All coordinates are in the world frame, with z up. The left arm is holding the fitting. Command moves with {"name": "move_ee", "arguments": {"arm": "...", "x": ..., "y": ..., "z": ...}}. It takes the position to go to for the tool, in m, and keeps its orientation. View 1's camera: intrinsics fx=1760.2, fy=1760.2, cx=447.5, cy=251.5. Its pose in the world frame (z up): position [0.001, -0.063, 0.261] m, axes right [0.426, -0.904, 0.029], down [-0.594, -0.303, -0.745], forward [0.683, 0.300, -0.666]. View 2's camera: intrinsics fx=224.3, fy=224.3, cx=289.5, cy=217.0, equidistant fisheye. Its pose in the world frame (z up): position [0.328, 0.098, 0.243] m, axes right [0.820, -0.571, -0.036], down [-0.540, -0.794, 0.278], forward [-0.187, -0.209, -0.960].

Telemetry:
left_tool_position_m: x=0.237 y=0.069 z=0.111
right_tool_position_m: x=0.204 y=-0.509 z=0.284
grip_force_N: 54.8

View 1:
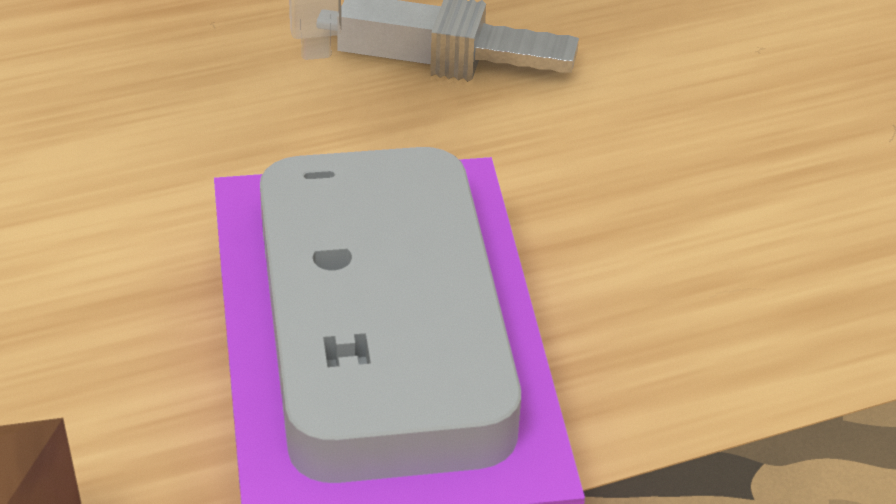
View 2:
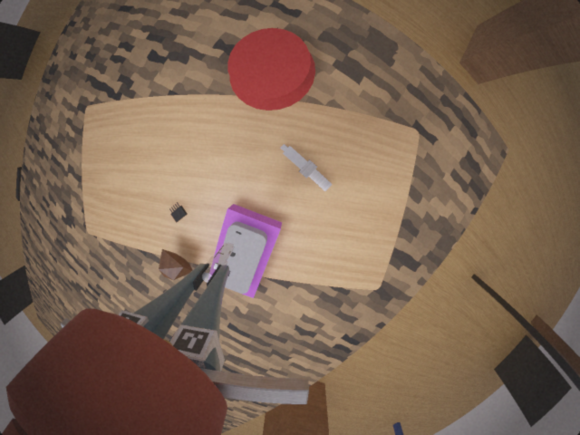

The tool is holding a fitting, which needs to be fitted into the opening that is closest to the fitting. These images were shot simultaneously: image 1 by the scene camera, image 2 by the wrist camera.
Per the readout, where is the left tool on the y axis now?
0.069
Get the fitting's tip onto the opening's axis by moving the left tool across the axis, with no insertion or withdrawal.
{"name": "move_ee", "arguments": {"arm": "left", "x": 0.237, "y": 0.069, "z": 0.111}}
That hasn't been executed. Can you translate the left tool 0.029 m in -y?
{"name": "move_ee", "arguments": {"arm": "left", "x": 0.237, "y": 0.040, "z": 0.111}}
